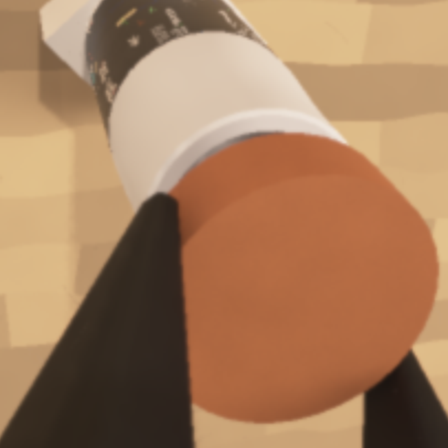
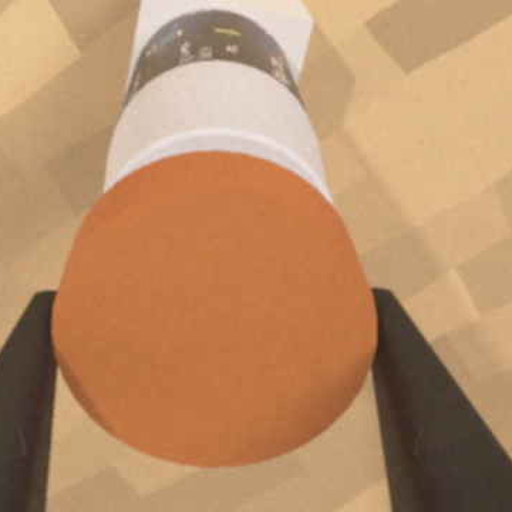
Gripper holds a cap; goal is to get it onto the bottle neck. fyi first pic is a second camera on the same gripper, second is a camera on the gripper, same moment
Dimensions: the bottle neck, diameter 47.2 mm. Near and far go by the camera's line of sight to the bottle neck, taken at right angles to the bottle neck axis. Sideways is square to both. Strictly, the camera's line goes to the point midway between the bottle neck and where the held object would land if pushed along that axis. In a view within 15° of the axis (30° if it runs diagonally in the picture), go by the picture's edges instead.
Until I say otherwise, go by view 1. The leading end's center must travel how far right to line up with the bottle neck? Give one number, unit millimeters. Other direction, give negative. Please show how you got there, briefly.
Leading end at (272, 255), bottle neck at (257, 217)
Gap along the axis ≈ 14.0 mm
Pushed straight on, it lands at (252, 218)
Its miss has a component of 5.4 px left
Scale that way ≈ 4.9 px/mm
Offset = 5.4 / 4.9 = 1.1 mm
Answer: 1.1
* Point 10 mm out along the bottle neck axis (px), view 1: (272, 243)
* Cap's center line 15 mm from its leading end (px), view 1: (298, 303)
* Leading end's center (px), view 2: (211, 286)
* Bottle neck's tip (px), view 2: (215, 246)
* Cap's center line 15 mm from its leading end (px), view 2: (212, 332)
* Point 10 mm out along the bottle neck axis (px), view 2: (216, 271)
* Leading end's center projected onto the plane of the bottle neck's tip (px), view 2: (211, 250)

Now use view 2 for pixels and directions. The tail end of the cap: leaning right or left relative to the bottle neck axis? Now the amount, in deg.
0 degrees

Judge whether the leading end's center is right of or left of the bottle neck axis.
Left

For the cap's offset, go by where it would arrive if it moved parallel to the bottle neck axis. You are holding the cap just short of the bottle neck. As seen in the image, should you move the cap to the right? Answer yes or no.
Yes
